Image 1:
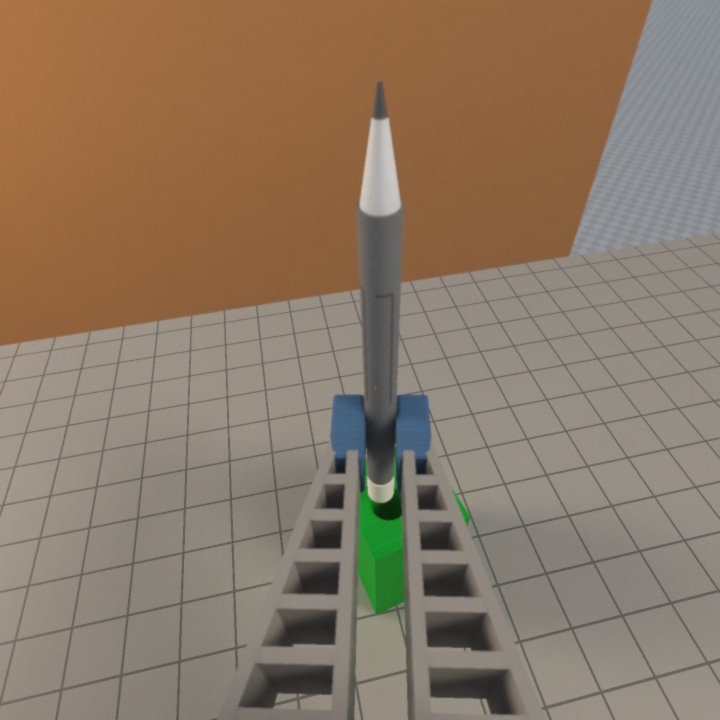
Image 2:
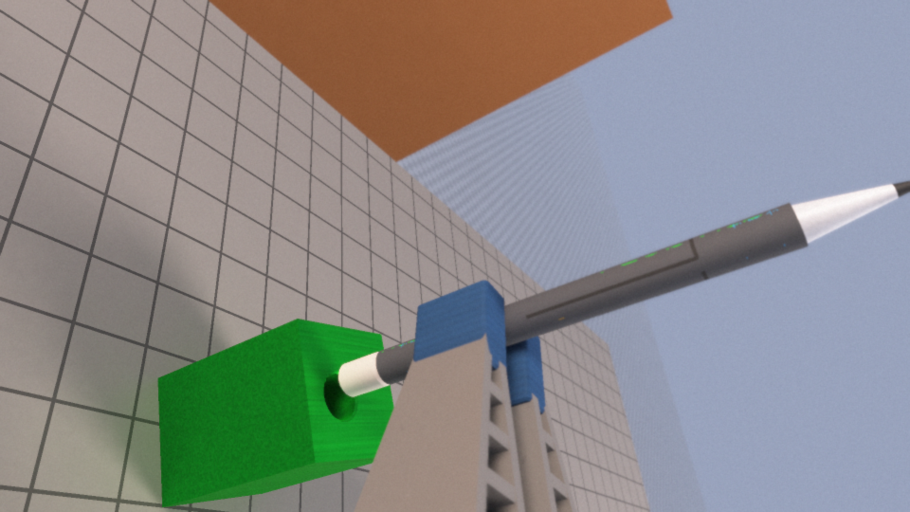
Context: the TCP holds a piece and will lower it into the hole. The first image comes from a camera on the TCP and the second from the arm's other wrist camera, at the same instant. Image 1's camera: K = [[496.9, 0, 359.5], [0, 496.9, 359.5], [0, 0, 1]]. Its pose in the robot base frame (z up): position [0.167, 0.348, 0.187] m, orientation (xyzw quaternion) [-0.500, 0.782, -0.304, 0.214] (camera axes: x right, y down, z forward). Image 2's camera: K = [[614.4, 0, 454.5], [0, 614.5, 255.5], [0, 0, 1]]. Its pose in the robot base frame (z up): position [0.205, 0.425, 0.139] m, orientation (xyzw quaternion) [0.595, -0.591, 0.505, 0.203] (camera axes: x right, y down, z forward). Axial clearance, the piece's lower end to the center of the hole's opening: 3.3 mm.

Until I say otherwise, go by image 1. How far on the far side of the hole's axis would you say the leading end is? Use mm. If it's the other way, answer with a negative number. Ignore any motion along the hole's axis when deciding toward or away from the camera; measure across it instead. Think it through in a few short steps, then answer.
Image 1: leading end at [380, 492], hole at [388, 502]
Image 2: leading end at [346, 381], hole at [341, 396]
Let g be the gap along the axis, d the offset away from image 1's camera, and s the offset to the right in image 1
s ≈ -2.4 mm
In image 1 it looks 2.9 mm out along the axis: 0.46 g + 0.89 d + 0.01 s = 2.9
In image 2 it looks 2.1 mm out along the axis: 0.79 g + 0.4 d + 0.47 s = 2.1
Solving: g = 3.3 mm, d = 1.6 mm
Final answer: 1.6
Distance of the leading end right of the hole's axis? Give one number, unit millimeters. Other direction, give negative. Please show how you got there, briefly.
Leading end at [380, 492], hole at [388, 502]
Gap along the axis ≈ 3.3 mm
Pushed straight in, it lands at [380, 497]
Its miss has a component of 7.9 px left
Scale that way ≈ 3.31 px/mm
Offset = 7.9 / 3.31 = 2.4 mm
Final answer: -2.4
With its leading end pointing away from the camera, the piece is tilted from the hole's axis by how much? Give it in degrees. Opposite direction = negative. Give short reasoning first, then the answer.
If it were straight, the piece would be seen about 29° from end-on
It's seen about 28° from end-on
Its tail end leans 29 - 28 = 1° closer to the camera, so its leading end points farther from the camera
Final answer: 1
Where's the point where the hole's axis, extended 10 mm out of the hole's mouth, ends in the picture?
[389, 486]
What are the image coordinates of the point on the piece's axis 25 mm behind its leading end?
[380, 445]
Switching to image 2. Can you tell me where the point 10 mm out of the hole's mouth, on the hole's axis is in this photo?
[376, 384]
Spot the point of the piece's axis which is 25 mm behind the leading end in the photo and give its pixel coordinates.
[439, 348]
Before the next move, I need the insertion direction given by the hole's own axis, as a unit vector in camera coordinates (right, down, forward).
[-0.84, 0.36, 0.41]
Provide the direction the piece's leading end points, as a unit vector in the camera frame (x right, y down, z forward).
[-0.84, 0.35, 0.41]
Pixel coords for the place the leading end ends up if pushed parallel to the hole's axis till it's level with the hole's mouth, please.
[335, 385]
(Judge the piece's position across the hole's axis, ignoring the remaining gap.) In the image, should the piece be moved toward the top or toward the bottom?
Bottom
